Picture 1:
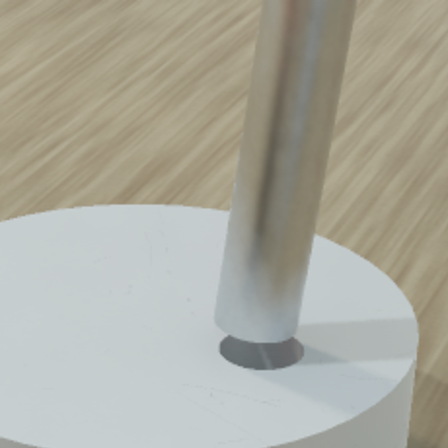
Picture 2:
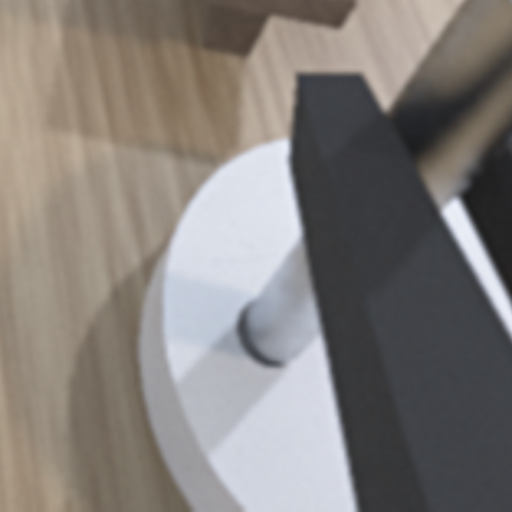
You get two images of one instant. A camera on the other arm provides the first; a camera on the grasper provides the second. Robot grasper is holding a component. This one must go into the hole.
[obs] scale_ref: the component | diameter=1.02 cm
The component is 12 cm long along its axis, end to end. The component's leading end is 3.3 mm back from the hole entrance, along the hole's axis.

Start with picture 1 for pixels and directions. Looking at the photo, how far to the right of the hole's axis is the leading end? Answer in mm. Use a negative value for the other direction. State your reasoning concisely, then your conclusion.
Leading end at (255, 322), hole at (261, 349)
Gap along the axis ≈ 3.3 mm
Pushed straight in, it lands at (254, 347)
Its miss has a component of 7.6 px to the left
Scale that way ≈ 8.27 px/mm
Offset = 7.6 / 8.27 = 0.9 mm
=> -0.9
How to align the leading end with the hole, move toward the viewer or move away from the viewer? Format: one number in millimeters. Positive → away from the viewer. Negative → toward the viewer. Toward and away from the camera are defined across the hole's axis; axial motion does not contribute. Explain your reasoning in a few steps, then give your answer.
Picture 1: leading end at (255, 322), hole at (261, 349)
Picture 2: leading end at (278, 326), hole at (267, 332)
Let g be the gap along the axis, d the offset away from picture 1's camera, and s the offset to the right in picture 1
s ≈ -0.9 mm
In picture 1 it looks 3.1 mm out along the axis: 0.88 g + 0.47 d = 3.1
In picture 2 it looks 0.6 mm across the axis (right is positive): 0.97 d - 0.25 s = 0.6
Solving: g = 3.3 mm, d = 0.4 mm
=> -0.4
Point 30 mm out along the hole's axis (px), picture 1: (275, 112)
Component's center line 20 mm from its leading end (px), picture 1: (281, 167)
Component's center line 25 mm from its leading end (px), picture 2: (310, 288)
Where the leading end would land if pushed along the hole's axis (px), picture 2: (272, 332)
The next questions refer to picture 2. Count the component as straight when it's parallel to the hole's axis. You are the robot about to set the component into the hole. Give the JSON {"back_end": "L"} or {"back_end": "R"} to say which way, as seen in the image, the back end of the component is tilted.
{"back_end": "L"}
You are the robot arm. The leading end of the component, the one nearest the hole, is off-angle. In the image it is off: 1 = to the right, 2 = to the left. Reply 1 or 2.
1
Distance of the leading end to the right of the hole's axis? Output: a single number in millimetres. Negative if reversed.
+1.0
